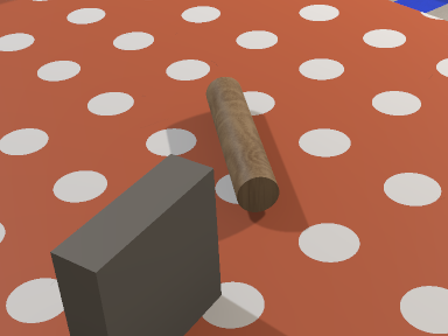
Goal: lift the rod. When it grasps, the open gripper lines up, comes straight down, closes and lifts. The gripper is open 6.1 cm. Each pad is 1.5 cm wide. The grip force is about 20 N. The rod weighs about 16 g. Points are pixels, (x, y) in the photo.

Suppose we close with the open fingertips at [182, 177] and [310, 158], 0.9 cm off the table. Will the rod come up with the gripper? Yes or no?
Yes
